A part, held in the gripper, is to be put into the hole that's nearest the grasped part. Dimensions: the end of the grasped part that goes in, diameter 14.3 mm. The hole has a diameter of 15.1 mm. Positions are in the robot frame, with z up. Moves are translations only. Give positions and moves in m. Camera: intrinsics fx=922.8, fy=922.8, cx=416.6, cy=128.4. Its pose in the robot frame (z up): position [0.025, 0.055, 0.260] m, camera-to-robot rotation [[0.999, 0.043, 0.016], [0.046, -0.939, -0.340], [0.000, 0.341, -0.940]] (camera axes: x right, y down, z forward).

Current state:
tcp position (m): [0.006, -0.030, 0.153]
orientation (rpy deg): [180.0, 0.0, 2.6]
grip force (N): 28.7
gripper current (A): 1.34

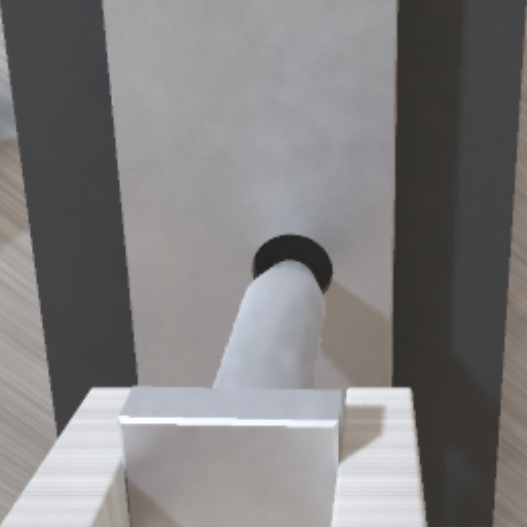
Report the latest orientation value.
[180.0, 0.0, 2.6]
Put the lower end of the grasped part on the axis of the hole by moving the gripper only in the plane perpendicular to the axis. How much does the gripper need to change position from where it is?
[0.000, 0.000, 0.000]
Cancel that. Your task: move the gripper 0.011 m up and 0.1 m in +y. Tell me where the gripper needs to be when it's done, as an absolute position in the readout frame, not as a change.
[0.006, 0.070, 0.164]
